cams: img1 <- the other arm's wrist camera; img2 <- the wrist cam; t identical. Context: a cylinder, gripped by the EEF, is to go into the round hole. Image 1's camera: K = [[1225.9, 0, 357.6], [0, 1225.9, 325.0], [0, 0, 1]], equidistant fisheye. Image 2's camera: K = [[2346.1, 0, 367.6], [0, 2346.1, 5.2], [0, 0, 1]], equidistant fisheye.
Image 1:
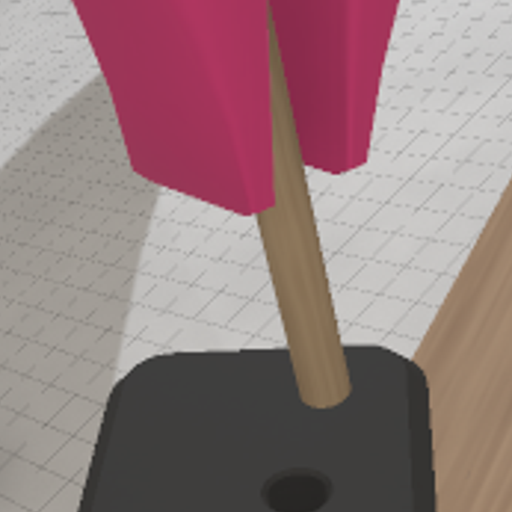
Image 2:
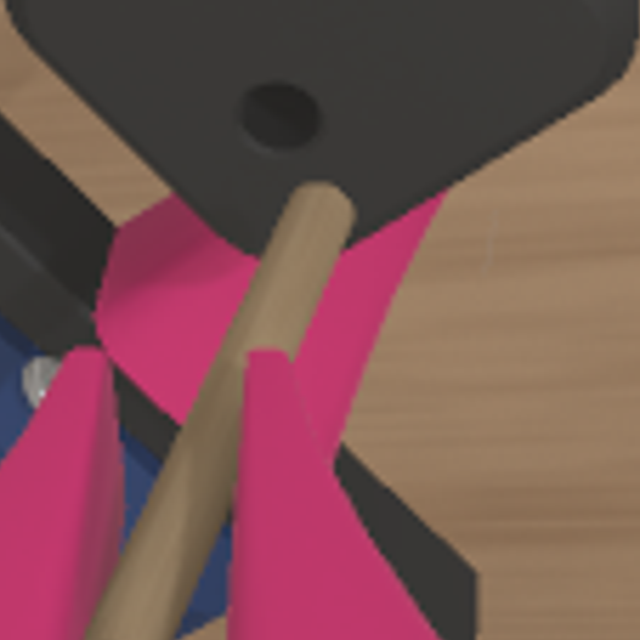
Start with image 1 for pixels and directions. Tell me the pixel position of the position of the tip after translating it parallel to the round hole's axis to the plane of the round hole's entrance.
(332, 470)
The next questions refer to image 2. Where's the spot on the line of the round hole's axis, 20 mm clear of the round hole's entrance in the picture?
(230, 316)
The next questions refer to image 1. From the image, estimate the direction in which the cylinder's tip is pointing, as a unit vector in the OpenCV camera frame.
[0.15, 0.77, 0.62]
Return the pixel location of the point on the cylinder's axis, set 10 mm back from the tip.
(302, 292)
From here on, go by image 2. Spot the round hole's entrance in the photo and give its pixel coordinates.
(279, 120)
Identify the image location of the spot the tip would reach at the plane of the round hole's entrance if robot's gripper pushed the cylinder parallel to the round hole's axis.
(337, 132)
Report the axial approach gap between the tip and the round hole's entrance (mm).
8
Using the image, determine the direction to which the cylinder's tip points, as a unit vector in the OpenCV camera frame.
[0.24, -0.49, 0.84]
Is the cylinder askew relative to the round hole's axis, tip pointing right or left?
Right
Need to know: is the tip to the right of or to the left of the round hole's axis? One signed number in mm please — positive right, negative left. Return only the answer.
4
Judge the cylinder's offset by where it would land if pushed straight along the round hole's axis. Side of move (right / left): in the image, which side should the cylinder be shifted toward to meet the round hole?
Left
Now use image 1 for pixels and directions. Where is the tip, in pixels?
(325, 390)
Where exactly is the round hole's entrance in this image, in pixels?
(296, 491)
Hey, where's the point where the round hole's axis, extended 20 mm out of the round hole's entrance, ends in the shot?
(273, 285)
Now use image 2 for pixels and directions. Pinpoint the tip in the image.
(321, 210)
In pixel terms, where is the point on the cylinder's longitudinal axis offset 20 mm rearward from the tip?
(228, 417)
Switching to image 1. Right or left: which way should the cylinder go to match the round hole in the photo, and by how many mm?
Left, 3 mm
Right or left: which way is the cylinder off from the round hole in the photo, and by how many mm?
Right, 3 mm
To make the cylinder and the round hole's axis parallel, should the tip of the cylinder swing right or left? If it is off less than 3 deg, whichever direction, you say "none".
Left
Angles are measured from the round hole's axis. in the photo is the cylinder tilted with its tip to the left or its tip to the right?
right
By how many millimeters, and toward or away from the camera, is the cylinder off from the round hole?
2 mm away from the camera.
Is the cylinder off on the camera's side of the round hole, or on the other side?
the other side
